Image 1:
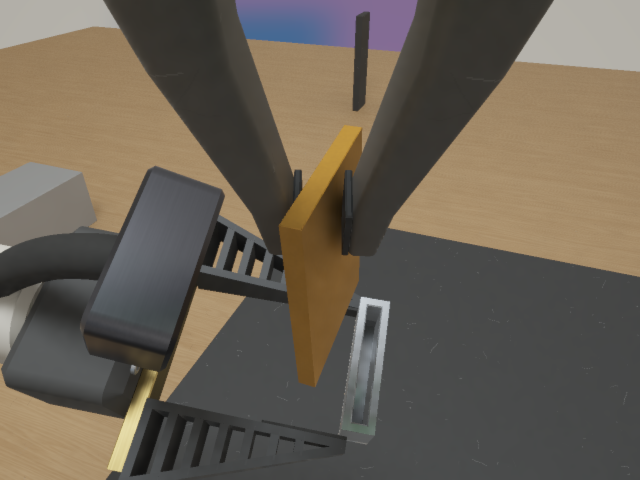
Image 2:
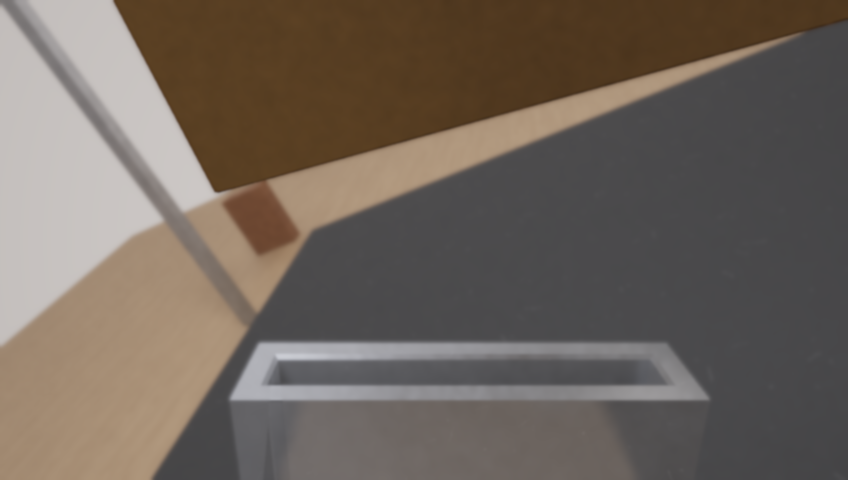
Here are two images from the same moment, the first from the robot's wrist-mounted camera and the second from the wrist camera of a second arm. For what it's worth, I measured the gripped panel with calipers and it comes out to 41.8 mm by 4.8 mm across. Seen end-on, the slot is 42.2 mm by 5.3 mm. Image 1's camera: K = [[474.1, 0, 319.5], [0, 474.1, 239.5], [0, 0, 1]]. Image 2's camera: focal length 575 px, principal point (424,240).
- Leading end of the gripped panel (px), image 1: (331,326)
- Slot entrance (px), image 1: (367,361)
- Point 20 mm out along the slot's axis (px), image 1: (373,344)
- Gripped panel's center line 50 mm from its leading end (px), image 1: (326,193)
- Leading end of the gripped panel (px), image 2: (488,109)
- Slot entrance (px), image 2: (466,369)
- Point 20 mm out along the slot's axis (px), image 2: (471,191)
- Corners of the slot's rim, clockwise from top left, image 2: (277,356), (651,356), (669,383), (265,383)
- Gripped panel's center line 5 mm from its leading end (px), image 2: (467,36)
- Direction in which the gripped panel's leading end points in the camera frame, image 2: [0.31, 0.85, 0.43]
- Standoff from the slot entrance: 29.6 mm
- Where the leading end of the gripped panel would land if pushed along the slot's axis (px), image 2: (475,459)
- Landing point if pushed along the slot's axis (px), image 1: (328,353)

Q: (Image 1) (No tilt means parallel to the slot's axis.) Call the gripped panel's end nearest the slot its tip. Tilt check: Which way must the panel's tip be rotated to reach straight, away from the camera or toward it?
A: The tip must be rotated 18° away from the camera.

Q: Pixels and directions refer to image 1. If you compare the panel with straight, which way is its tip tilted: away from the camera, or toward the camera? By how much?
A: Toward the camera, 18 degrees

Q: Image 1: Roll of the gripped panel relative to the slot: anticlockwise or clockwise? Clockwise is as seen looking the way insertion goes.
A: Clockwise

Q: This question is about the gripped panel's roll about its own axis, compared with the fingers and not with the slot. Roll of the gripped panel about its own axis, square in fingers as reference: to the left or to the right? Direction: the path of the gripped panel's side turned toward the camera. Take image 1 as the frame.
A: Left

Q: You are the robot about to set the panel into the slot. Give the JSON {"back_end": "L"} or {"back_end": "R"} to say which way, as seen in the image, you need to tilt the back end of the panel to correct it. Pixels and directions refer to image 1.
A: {"back_end": "R"}

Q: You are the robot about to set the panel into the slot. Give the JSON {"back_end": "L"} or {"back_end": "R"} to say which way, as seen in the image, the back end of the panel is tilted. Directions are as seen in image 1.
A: {"back_end": "L"}

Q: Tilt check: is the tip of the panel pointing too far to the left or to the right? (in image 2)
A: right

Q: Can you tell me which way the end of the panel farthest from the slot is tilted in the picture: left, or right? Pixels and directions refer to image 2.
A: Left

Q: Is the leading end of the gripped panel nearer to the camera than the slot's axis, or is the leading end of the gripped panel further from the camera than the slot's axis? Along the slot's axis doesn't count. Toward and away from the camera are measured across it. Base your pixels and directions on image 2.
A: Nearer
